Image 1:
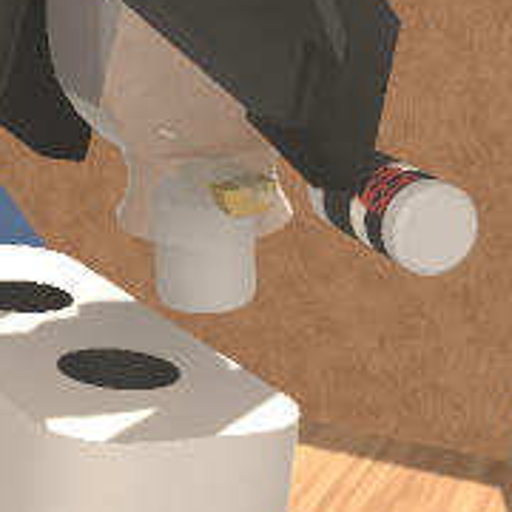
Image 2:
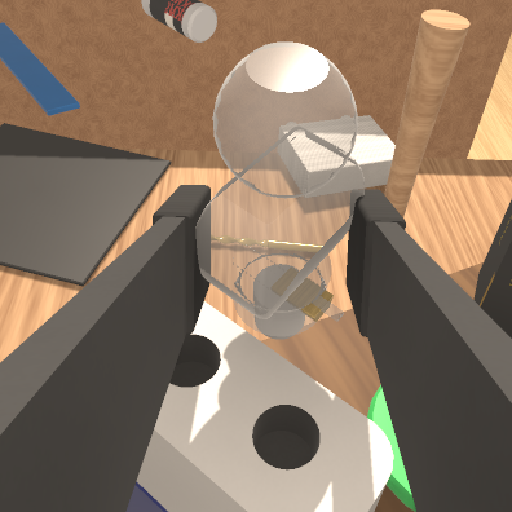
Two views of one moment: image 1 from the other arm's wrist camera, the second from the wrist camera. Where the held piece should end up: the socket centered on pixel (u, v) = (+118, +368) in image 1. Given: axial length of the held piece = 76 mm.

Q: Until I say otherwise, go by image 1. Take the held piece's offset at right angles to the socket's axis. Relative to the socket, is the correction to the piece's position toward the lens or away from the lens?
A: Toward the lens
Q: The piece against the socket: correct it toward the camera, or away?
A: toward the camera
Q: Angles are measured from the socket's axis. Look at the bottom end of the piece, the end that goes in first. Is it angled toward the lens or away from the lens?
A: away
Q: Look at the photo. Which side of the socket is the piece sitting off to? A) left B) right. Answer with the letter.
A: B
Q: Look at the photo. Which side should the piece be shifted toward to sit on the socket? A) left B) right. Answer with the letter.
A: A
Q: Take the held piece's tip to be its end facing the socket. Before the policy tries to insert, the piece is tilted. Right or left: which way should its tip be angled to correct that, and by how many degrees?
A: Left, 7.0 degrees
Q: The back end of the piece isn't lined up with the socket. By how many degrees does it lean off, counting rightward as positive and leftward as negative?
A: -7.0°
